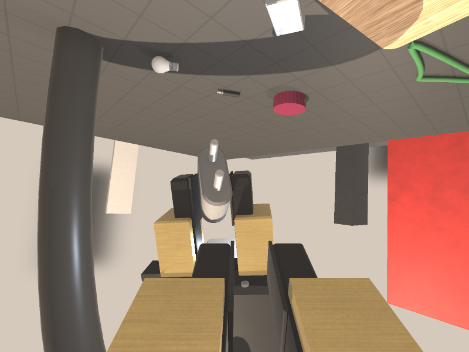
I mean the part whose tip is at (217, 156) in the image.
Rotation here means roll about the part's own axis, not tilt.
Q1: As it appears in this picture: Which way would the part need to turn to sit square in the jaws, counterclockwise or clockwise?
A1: clockwise

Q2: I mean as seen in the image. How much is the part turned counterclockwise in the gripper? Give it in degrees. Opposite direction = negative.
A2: 10

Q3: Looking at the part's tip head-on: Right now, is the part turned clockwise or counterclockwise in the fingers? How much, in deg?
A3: counterclockwise, 10°
